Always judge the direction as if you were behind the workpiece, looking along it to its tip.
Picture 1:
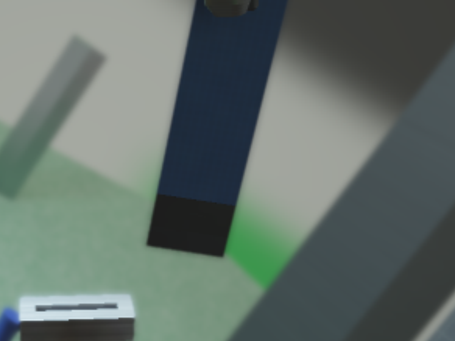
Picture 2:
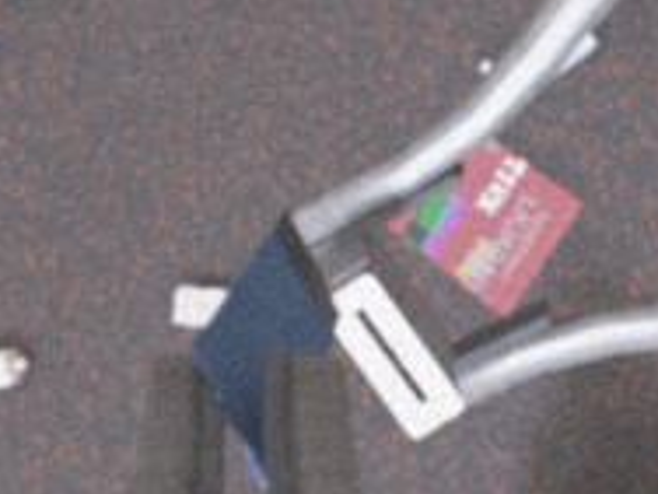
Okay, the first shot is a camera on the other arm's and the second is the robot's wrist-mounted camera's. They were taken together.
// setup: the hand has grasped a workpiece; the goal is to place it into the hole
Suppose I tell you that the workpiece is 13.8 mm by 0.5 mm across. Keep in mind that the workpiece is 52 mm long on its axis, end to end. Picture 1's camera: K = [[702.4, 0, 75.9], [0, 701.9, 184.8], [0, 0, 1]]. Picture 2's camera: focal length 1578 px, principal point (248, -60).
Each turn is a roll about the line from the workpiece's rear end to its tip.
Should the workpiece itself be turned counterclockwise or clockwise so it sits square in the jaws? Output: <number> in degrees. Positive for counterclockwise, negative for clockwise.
-28.8
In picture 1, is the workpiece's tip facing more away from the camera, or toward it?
away
